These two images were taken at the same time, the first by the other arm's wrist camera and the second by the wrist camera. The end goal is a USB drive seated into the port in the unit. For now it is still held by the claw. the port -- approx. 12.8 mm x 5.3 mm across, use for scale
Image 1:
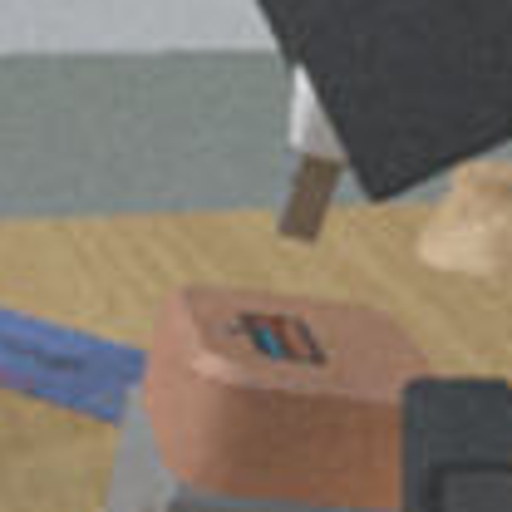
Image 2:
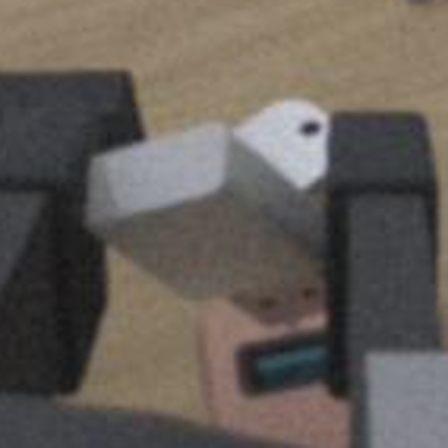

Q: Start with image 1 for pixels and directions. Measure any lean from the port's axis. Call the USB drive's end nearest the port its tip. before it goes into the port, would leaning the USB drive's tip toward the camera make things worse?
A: no
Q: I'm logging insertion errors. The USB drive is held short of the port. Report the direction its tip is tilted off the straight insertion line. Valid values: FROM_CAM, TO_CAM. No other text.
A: FROM_CAM
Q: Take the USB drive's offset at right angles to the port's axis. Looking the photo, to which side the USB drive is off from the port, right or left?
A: Left
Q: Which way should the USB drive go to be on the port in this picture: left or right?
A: right
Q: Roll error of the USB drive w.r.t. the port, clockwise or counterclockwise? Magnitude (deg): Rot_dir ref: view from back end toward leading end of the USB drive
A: clockwise, 10.3 deg
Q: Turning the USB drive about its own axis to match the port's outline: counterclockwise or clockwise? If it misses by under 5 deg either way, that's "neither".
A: counterclockwise
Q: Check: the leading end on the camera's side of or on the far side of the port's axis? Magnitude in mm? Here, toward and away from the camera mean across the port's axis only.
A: far side, 3.3 mm
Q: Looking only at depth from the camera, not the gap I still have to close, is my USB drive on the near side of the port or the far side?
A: It's on the far side.
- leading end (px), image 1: (298, 208)
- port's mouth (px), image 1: (280, 337)
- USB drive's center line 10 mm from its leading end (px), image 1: (323, 132)
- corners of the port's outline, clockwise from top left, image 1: (245, 315), (291, 320), (318, 360), (269, 354)
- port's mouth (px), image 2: (299, 360)
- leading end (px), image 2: (312, 299)
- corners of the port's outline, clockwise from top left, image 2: (241, 351), (348, 329), (357, 368), (248, 391)
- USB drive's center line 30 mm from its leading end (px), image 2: (162, 183)
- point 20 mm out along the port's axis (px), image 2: (273, 276)
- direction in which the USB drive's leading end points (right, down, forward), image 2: [0.47, 0.55, 0.70]
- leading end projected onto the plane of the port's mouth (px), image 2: (327, 354)
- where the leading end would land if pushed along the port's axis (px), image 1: (274, 326)
